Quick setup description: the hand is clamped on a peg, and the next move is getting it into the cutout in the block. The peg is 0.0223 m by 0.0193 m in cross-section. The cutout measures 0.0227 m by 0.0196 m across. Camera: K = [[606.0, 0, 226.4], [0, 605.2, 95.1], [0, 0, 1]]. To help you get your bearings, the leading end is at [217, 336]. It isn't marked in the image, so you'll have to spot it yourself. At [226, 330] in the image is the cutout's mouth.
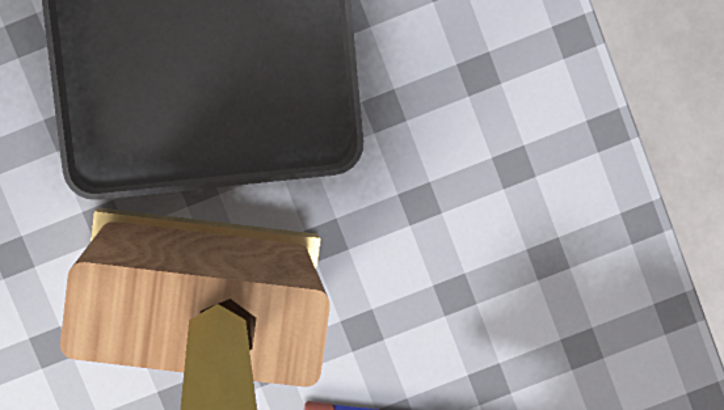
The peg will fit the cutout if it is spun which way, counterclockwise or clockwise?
clockwise
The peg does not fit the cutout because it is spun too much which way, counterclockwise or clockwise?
counterclockwise
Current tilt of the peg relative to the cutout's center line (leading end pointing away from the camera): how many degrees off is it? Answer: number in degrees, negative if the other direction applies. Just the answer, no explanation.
+2
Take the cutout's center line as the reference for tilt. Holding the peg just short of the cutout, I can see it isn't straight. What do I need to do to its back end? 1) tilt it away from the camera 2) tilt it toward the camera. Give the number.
1
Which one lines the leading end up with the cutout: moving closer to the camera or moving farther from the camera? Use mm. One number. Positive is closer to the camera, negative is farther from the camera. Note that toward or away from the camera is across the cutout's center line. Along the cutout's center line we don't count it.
+1
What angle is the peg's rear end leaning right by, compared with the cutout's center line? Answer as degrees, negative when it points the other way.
+1
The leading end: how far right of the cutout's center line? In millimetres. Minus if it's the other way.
-3
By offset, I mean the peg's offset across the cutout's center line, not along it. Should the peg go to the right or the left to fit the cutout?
It should go to the right.
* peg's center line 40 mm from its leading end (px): [218, 397]
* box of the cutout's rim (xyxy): [196, 299, 256, 360]
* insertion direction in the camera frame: [0.00, -0.06, 1.00]
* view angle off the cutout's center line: 24°
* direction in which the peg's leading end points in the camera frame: [-0.02, -0.03, 1.00]
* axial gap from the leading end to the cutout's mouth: 2 mm
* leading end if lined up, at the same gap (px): [226, 333]
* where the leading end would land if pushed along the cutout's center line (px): [217, 333]
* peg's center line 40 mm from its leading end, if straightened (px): [214, 401]
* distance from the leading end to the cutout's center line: 3 mm
